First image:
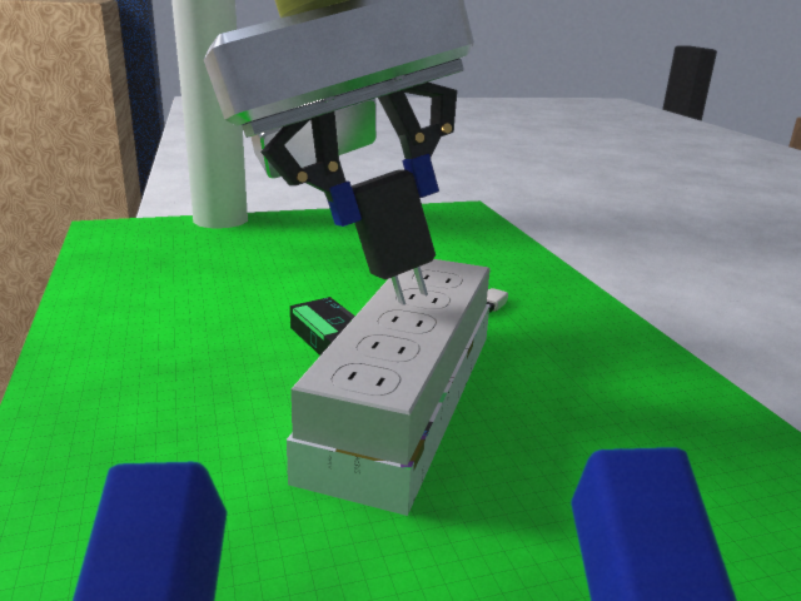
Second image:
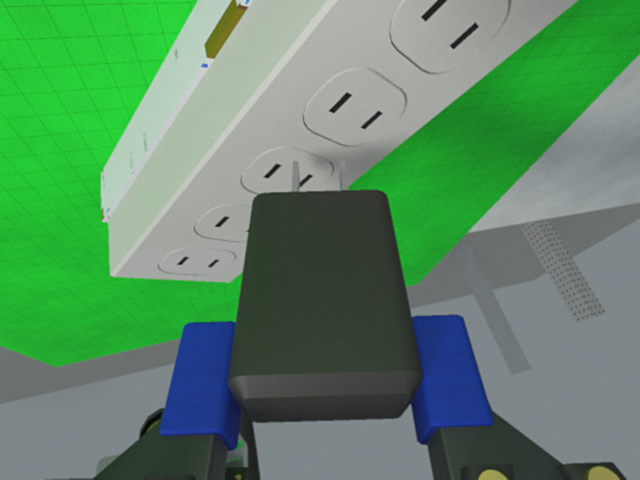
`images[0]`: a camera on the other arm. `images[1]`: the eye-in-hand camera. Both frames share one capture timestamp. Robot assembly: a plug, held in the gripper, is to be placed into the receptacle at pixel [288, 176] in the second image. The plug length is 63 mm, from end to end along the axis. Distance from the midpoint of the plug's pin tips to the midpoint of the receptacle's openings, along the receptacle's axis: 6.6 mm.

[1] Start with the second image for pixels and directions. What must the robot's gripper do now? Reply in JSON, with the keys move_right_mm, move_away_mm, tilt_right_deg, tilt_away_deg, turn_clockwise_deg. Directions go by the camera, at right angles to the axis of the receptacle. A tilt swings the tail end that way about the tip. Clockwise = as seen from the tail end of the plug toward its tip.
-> {"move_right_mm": -9.1, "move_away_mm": 8.5, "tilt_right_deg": 12, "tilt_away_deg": 16, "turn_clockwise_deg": 42}

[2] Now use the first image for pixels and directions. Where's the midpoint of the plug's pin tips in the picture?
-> (413, 299)

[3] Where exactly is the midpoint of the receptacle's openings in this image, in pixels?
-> (407, 321)

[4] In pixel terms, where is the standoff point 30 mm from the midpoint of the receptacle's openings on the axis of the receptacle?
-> (410, 264)

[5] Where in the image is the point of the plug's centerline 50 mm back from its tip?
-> (385, 204)

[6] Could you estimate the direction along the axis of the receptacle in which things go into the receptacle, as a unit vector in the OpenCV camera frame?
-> [-0.04, 0.91, 0.42]

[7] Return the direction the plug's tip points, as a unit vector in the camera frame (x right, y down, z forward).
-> [0.28, 0.92, 0.29]

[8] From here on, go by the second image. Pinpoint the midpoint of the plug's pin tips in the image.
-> (319, 168)

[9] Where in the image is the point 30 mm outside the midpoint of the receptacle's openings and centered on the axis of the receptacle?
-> (314, 264)

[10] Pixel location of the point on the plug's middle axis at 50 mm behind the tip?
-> (324, 336)

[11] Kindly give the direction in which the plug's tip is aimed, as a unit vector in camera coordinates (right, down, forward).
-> [-0.02, -0.75, 0.66]

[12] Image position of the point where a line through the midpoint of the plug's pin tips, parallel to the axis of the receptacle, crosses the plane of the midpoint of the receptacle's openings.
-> (313, 150)

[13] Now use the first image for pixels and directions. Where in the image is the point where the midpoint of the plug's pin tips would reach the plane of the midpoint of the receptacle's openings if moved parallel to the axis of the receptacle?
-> (412, 311)
